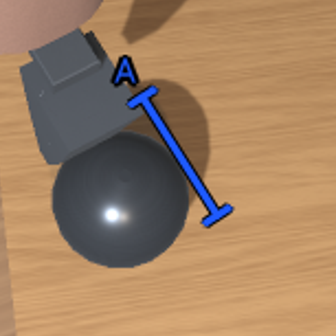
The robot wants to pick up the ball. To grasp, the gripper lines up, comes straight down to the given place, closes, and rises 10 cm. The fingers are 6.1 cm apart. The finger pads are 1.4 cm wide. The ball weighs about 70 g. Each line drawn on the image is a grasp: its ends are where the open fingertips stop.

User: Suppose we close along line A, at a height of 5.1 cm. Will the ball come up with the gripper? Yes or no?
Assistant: No
